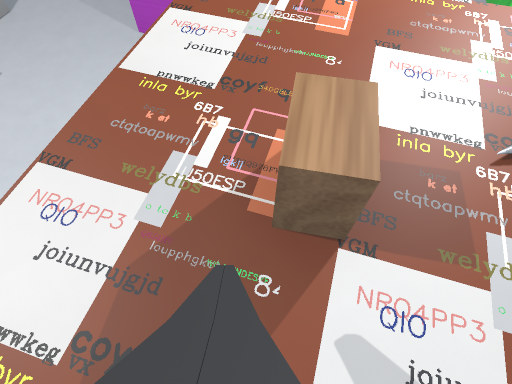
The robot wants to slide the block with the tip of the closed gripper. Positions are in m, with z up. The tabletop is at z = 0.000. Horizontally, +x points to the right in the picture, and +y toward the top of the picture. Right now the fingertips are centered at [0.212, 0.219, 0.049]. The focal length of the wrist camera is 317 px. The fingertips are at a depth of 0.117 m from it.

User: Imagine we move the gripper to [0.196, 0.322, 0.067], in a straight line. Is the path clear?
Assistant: Yes.

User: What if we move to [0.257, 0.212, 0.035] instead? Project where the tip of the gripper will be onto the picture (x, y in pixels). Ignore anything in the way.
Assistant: [340, 301]

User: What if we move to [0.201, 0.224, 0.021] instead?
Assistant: [207, 282]

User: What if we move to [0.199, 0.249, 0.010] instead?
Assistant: [209, 241]

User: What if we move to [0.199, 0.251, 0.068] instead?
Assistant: [191, 173]
